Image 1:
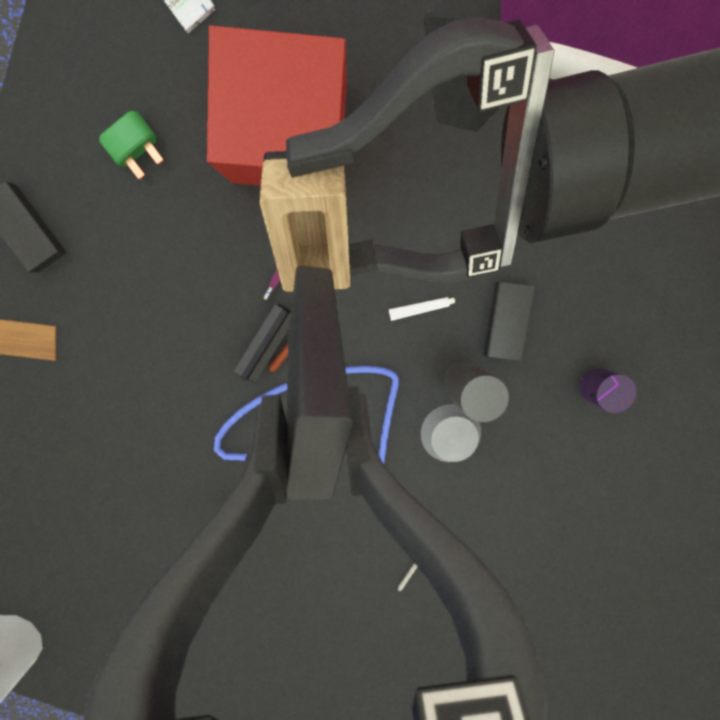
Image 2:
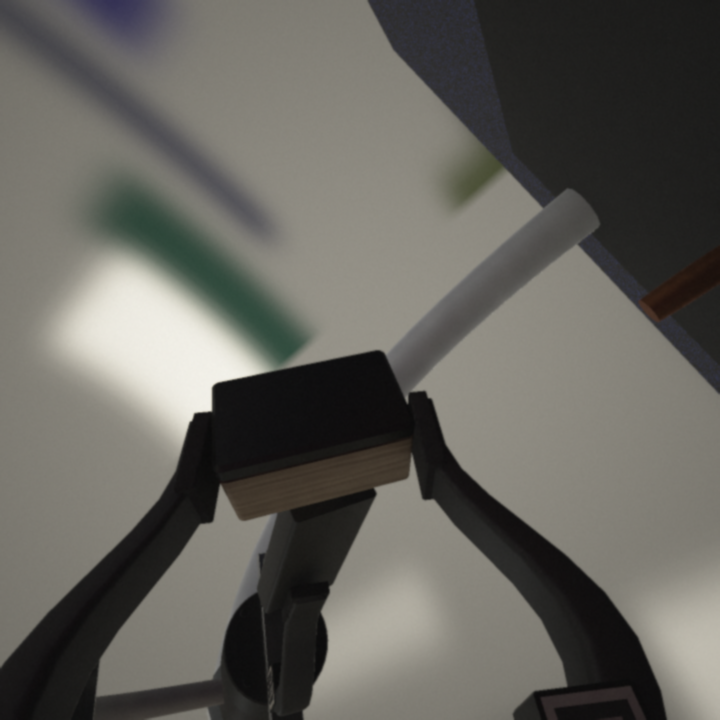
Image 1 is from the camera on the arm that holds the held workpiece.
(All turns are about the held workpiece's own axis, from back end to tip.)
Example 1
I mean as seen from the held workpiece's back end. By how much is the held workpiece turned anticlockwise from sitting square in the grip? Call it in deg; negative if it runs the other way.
-14
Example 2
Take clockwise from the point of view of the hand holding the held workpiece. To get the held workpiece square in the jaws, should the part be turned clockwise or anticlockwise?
Anticlockwise
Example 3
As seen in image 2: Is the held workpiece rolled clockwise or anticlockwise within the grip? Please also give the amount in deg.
14° anticlockwise
